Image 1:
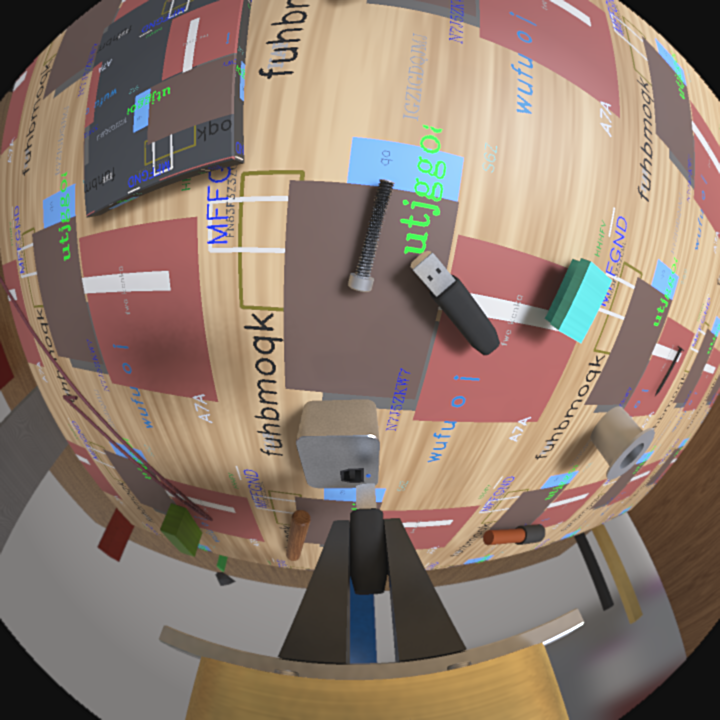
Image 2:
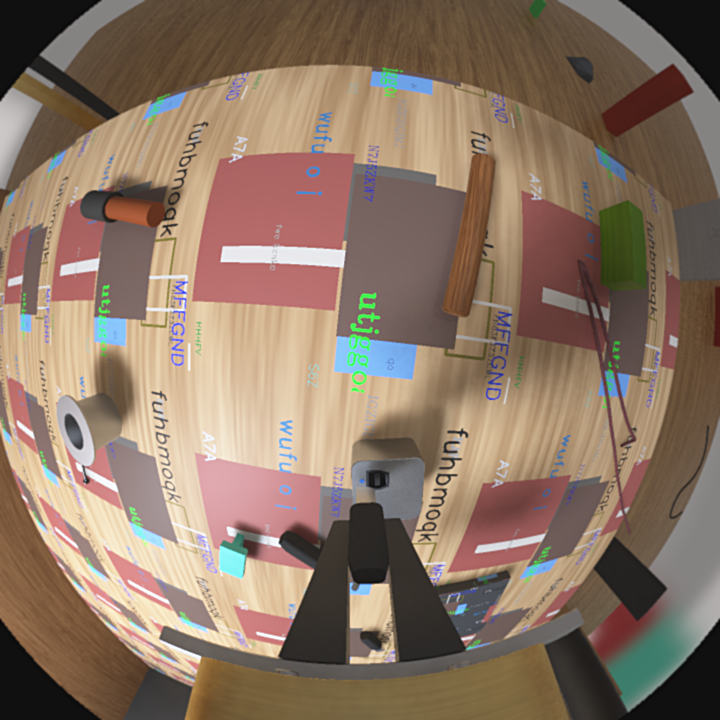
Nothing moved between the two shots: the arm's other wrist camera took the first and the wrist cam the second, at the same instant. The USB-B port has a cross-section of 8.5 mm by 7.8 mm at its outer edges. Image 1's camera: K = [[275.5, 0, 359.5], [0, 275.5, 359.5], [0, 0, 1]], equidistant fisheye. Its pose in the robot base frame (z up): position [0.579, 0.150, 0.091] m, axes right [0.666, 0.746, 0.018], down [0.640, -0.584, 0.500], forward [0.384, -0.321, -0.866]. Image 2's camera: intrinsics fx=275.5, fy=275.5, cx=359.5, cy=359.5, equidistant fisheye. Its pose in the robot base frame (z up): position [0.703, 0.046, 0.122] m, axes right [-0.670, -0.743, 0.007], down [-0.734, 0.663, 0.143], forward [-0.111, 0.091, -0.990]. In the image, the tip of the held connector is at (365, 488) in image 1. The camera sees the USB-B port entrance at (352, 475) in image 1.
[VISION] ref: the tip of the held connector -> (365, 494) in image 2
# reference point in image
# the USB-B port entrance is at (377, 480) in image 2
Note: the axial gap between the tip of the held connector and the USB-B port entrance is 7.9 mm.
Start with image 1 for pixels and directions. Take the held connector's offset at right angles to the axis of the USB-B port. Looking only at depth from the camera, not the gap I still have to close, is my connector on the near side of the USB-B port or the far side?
It's on the near side.

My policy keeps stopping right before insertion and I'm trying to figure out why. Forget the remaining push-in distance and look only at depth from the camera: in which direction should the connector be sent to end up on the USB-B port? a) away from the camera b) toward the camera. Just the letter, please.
a

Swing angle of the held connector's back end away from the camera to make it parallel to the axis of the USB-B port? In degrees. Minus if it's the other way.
0

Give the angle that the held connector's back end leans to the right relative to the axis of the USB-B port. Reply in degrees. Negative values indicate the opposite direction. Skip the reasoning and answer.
0
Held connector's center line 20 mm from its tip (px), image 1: (367, 533)
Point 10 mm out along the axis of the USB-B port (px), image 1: (352, 495)
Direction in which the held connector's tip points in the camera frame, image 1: [-0.02, -0.50, 0.87]
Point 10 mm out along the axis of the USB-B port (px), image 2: (379, 493)
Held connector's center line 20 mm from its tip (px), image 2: (367, 527)
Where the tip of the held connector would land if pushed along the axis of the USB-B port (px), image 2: (365, 483)
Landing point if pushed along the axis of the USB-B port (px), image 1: (365, 473)
